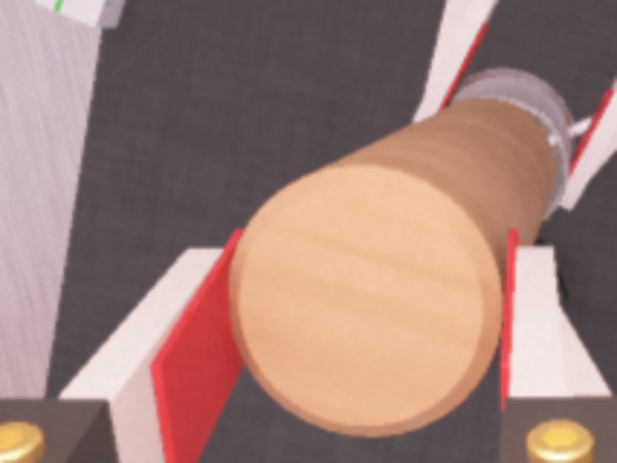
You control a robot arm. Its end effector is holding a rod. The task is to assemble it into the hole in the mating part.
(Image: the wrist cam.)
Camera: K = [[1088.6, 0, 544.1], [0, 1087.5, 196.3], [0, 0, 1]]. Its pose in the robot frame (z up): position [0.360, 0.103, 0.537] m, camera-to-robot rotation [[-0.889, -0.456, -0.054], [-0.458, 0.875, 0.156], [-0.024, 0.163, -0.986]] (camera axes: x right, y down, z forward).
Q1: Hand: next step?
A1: Swing the rod's tail end 2° right and 7° down in the image, pivoting on its leading end. Shift the rod 1 mm right and 4 mm down in the image. Then guide it straight in.

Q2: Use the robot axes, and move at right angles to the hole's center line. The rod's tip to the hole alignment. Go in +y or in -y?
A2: +y

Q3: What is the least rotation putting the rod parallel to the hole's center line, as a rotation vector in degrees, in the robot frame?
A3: [-5, -5, 0]
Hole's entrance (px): x=495, y=169
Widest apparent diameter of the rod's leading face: 125 px
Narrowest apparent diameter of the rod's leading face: 121 px
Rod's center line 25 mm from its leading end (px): x=470, y=185
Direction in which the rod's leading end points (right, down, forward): [0.06, -0.16, 0.99]

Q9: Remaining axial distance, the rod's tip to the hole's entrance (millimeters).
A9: Can't tell exactly from nearly end-on: roughly 0 to 21 mm. A side view would settle it.
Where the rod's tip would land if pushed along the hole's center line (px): x=490, y=151
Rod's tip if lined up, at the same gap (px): x=490, y=186
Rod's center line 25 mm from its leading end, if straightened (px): x=474, y=200
